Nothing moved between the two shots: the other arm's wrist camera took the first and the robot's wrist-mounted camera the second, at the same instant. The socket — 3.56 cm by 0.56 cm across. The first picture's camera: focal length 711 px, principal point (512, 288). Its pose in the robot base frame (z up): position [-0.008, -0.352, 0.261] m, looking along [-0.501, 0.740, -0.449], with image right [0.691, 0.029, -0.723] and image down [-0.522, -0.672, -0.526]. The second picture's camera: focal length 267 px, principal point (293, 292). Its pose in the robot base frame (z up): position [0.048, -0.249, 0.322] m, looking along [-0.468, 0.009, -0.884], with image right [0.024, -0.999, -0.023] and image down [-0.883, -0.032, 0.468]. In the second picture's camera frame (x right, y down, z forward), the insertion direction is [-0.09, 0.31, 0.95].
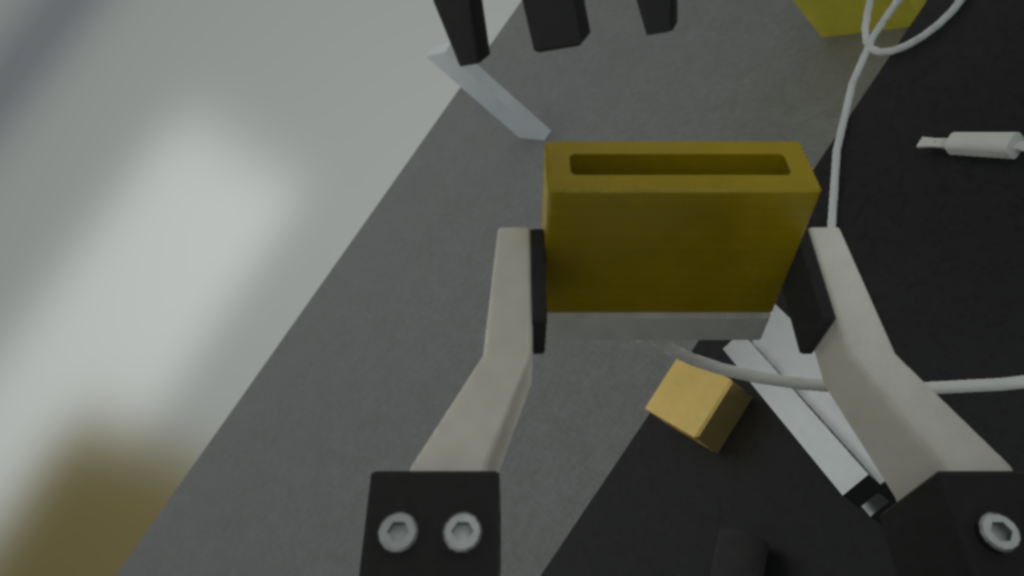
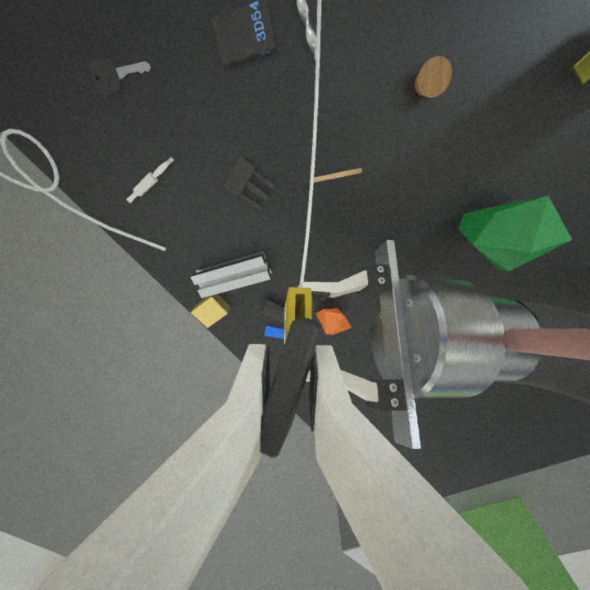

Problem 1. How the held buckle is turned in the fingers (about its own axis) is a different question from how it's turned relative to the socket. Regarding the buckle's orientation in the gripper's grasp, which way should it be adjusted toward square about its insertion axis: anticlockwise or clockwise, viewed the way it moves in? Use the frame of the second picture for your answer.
Anticlockwise

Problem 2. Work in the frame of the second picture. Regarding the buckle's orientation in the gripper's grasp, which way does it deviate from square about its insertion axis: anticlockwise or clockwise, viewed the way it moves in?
Clockwise

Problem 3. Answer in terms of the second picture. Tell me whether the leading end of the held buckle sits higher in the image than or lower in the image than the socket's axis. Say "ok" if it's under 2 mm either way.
Lower

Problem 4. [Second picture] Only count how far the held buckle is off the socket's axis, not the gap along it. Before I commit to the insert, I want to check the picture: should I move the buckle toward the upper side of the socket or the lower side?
Move it toward the upper side in the picture.

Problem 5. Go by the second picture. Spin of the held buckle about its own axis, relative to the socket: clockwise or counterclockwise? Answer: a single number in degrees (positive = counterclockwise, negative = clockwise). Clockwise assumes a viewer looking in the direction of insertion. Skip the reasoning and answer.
-18

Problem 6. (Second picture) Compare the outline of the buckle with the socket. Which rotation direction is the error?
Clockwise

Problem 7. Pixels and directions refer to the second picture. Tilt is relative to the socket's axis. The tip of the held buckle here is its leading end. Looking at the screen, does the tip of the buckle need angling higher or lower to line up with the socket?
Lower

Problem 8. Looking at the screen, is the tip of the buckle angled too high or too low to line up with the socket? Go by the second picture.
Too high

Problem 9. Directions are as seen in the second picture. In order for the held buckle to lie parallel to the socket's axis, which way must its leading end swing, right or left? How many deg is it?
Left, 15°

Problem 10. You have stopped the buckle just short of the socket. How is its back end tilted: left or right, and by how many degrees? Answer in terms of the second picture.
Left, 15°
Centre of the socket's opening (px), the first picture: (678, 164)
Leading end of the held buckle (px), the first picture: (563, 44)
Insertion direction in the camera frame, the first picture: [0.00, 0.68, 0.73]
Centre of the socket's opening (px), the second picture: (300, 324)
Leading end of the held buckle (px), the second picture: (307, 358)
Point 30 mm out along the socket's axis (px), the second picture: (307, 310)
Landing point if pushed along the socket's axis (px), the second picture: (302, 361)
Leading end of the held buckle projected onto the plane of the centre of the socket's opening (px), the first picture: (556, 167)

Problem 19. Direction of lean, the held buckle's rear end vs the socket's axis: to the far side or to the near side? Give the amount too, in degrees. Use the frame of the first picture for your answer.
Far side, 13°
